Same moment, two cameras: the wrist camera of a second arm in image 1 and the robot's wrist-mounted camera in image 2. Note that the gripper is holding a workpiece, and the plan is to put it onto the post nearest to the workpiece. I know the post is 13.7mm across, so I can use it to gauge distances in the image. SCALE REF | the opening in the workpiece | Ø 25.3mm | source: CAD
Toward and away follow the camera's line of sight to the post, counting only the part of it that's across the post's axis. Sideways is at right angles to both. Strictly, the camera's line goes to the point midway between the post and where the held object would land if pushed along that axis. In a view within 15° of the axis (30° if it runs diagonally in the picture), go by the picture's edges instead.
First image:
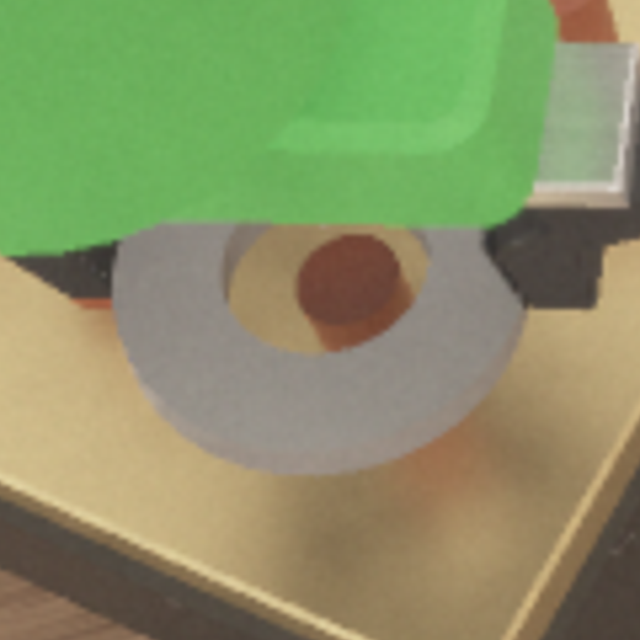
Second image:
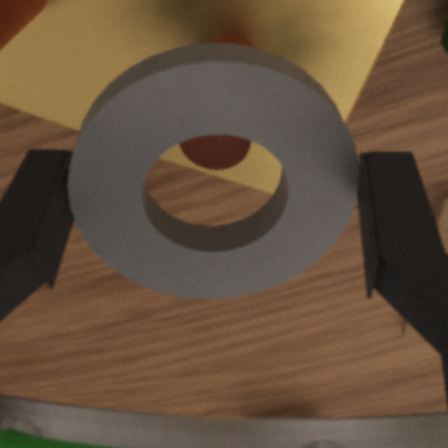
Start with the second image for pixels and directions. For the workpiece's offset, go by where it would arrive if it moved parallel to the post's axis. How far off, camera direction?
4.0 mm too far from the camera.

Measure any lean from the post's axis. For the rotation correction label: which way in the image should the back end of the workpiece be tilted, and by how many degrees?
Left, 10°

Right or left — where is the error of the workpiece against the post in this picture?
Right

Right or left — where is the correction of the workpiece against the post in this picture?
Left

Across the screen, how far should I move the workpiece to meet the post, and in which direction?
1.0 mm to the left
